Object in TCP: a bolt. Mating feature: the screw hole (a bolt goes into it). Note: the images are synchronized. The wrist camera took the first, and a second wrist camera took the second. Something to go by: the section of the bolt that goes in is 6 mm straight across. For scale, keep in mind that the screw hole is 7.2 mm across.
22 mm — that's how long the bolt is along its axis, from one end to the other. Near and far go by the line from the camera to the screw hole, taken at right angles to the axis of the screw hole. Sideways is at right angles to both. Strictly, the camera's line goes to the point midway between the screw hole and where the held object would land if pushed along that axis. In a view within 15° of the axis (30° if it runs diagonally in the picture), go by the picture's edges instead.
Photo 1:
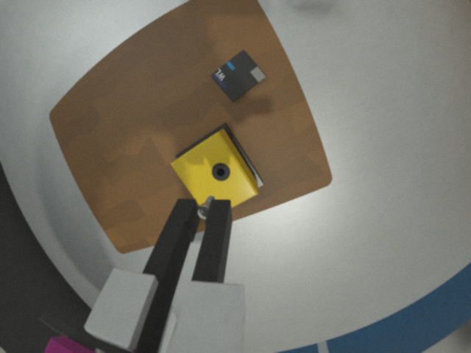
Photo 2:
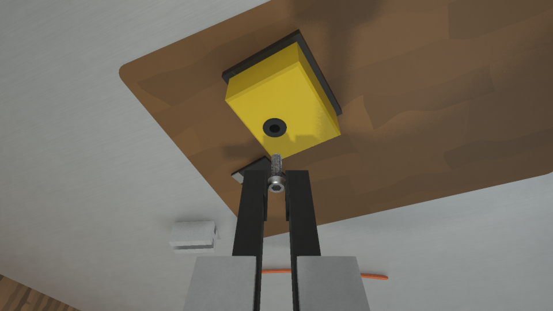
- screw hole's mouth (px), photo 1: [220, 172]
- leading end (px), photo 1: [211, 199]
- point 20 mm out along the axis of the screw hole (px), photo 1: [216, 180]
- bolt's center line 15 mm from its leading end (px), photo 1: [206, 208]
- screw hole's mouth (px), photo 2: [274, 128]
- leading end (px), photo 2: [276, 156]
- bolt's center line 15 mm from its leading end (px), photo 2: [276, 177]
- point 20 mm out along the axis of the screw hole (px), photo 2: [274, 149]
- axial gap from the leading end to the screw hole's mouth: 36 mm
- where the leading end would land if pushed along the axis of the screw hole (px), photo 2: [276, 118]
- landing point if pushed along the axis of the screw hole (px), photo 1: [219, 181]

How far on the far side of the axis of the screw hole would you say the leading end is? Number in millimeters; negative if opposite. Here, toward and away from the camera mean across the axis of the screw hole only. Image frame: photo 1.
8

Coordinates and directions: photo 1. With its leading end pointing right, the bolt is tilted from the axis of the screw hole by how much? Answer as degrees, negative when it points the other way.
2

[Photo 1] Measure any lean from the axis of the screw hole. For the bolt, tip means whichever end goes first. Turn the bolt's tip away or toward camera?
toward
